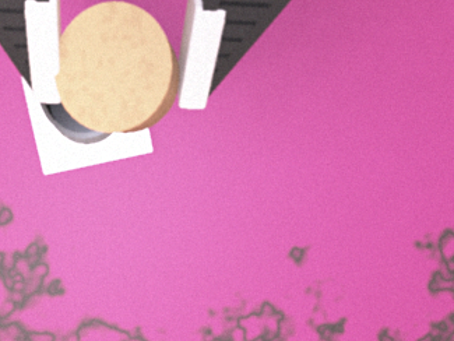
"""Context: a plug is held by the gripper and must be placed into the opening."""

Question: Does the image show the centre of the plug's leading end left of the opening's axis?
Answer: no
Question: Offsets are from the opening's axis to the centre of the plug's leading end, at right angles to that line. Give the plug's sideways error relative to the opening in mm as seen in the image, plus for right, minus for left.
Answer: +17.0 mm
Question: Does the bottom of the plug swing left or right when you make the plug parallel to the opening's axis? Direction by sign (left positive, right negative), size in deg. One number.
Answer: 17
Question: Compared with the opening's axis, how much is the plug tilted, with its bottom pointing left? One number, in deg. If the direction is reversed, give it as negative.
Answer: -17
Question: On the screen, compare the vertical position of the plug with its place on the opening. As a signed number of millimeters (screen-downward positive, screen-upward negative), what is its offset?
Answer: +5.1 mm
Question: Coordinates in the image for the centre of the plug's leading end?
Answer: (140, 87)
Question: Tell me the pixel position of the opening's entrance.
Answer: (82, 91)
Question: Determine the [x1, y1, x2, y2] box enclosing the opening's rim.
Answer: [42, 49, 121, 132]
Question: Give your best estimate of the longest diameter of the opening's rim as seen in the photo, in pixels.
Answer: 83
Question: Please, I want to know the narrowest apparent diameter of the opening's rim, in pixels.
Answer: 78
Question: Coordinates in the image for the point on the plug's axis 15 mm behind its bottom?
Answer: (125, 77)
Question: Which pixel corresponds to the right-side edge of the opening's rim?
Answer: (121, 92)
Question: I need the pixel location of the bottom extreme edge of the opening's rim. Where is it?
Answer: (83, 132)
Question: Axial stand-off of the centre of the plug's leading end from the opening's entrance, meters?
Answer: Can't tell exactly from nearly end-on: probably 0.0350 to 0.0570 m. A look from the side would settle it.
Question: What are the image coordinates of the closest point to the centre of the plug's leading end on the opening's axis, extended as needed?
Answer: (75, 66)
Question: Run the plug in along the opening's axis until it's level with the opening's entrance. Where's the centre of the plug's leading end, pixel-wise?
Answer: (133, 108)
